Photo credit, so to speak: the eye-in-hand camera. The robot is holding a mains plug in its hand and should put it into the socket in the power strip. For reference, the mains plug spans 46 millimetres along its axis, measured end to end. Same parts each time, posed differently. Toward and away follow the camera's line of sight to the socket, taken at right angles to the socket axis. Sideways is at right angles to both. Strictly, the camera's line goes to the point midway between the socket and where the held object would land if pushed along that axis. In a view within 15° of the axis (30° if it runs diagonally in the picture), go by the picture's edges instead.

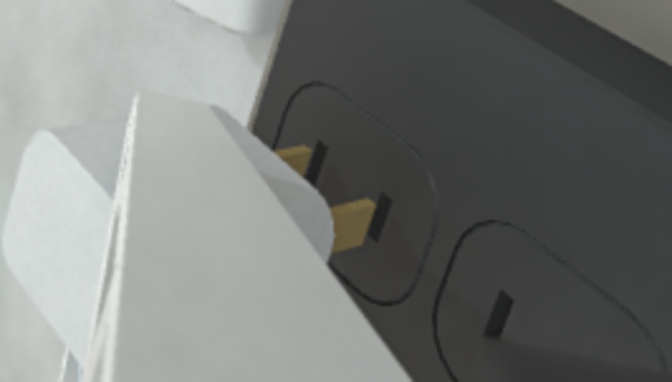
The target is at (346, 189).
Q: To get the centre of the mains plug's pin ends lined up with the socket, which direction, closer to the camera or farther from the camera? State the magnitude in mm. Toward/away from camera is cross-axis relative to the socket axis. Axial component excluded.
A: 0.0 mm

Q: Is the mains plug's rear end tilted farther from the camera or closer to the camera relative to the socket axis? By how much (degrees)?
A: 0°

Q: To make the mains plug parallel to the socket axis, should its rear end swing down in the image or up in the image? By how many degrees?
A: 0°

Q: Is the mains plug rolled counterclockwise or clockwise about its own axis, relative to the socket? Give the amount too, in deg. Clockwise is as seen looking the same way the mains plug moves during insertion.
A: 0°

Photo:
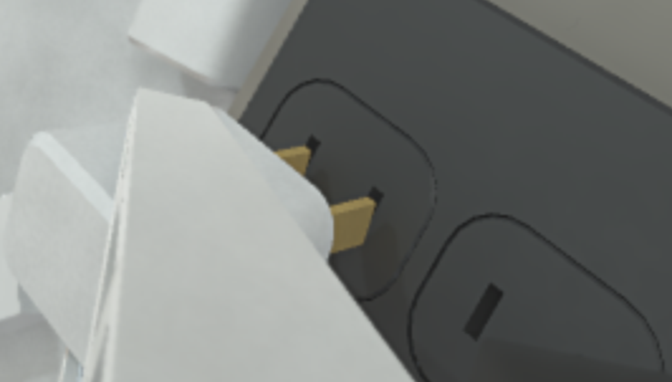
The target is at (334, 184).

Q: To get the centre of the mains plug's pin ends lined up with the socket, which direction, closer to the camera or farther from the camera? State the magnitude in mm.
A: Farther, 1.2 mm

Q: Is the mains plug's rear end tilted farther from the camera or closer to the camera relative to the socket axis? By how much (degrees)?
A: Farther, 8°

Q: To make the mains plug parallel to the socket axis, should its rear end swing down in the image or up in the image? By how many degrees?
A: Up, 18°

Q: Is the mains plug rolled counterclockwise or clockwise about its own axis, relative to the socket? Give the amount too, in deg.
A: Counterclockwise, 1°

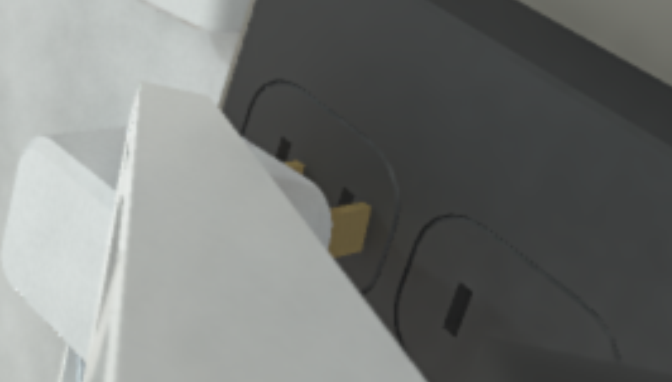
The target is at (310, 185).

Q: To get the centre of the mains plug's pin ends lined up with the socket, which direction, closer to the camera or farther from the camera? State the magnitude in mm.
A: Farther, 3.0 mm

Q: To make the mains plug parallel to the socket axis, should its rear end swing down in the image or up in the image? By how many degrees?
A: Down, 3°

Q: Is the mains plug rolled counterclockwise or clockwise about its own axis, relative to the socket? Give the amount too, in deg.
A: Counterclockwise, 8°

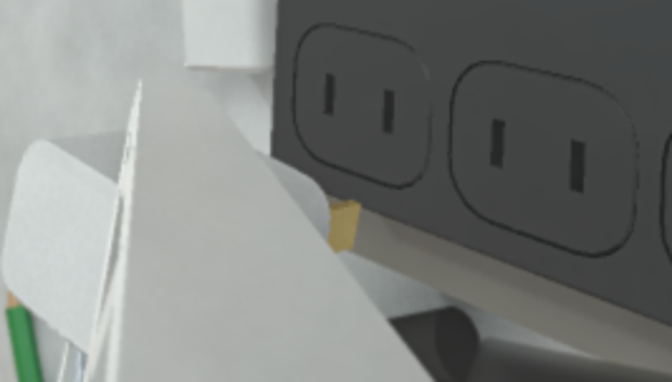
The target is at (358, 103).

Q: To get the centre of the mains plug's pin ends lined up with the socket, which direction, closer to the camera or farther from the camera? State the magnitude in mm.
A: Farther, 9.1 mm

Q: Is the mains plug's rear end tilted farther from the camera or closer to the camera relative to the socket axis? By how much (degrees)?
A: Closer, 6°

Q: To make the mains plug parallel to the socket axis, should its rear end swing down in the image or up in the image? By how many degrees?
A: Down, 1°

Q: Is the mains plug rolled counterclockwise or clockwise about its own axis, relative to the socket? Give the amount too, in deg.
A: Clockwise, 8°

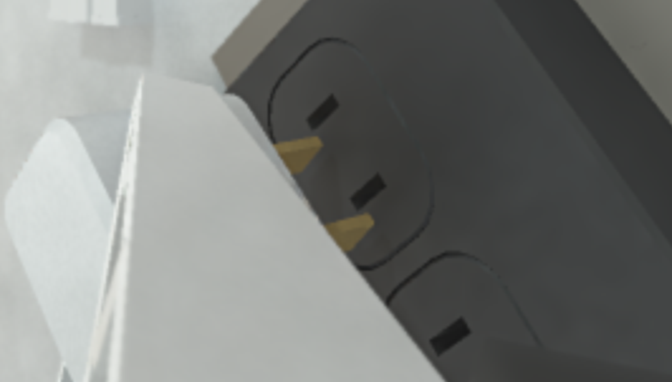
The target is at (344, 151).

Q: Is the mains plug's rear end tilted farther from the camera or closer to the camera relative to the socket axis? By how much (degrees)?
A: 0°

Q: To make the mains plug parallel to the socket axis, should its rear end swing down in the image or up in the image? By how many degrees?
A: 0°

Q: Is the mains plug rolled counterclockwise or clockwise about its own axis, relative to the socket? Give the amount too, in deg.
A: Counterclockwise, 6°

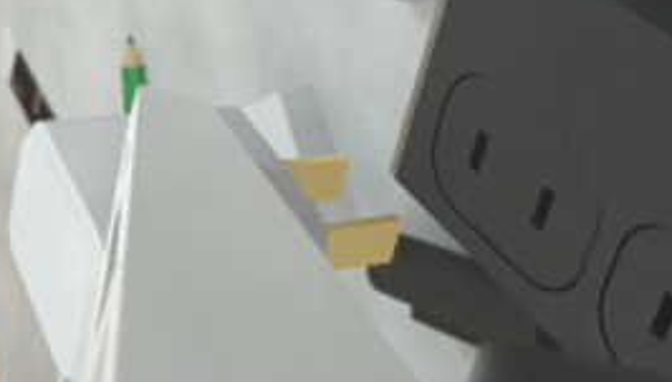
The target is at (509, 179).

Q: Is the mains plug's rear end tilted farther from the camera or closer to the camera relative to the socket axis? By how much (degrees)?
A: Farther, 2°

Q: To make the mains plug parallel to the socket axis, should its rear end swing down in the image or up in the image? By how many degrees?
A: Down, 7°

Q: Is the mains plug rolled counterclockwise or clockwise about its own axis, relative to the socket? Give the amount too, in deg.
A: Counterclockwise, 3°

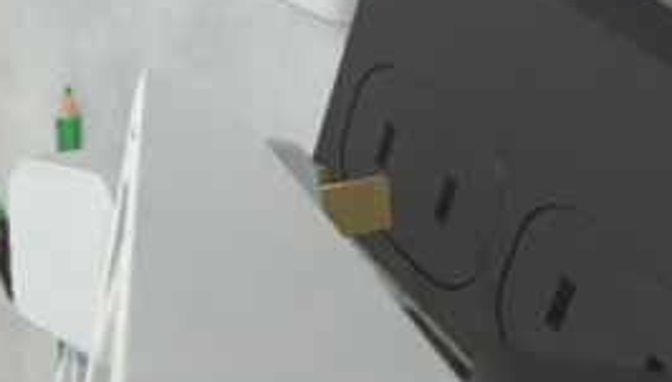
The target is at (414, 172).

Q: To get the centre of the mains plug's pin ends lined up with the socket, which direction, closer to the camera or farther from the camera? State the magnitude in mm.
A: Closer, 1.3 mm

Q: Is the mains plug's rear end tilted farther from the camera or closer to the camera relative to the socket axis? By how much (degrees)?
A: Farther, 1°

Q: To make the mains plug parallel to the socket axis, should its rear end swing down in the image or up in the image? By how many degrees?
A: Up, 2°

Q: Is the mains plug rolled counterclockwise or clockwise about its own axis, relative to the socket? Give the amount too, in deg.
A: Counterclockwise, 29°

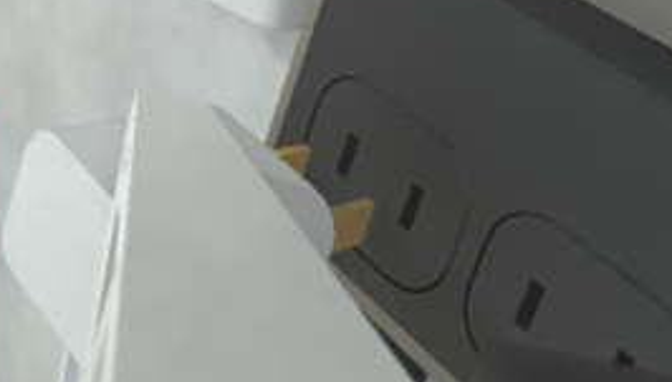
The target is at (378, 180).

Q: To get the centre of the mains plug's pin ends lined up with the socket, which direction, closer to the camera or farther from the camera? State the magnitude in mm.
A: 0.0 mm

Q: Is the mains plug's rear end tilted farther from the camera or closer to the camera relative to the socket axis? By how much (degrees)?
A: 0°

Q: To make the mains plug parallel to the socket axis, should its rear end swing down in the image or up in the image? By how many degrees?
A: 0°

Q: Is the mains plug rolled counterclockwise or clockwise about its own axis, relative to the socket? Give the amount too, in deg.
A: 0°
